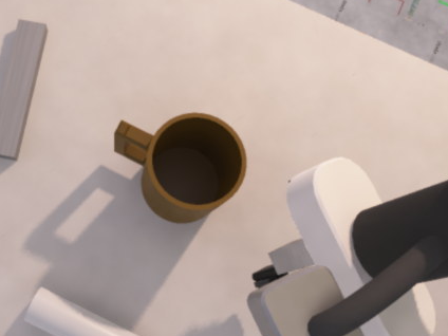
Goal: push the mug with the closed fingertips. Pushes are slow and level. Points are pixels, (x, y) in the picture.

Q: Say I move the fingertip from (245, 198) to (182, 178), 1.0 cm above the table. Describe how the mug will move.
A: It slides along with almost no turn.
